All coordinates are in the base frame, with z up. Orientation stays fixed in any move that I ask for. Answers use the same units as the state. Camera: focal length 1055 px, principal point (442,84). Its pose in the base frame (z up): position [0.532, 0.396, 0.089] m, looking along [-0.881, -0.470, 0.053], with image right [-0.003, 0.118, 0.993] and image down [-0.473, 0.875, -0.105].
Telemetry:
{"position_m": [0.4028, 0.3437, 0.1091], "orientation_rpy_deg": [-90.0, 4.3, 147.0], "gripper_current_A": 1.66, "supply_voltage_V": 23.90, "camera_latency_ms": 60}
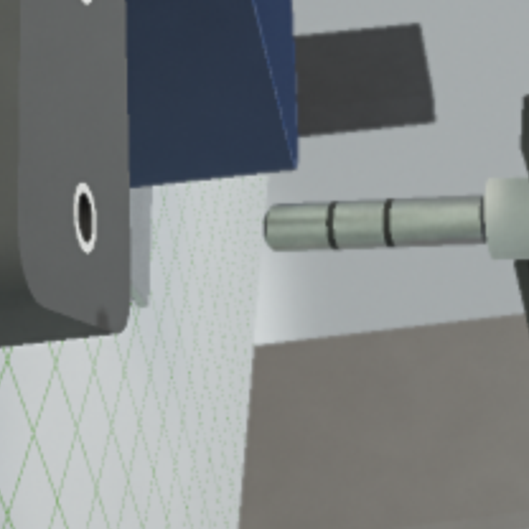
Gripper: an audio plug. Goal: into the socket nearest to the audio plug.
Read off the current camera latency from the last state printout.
60 ms
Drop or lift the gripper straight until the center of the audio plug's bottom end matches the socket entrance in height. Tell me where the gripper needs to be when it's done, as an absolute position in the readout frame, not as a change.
[0.4028, 0.3437, 0.0847]
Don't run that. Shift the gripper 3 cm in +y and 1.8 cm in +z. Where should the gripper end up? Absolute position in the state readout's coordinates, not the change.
[0.4028, 0.3737, 0.1271]
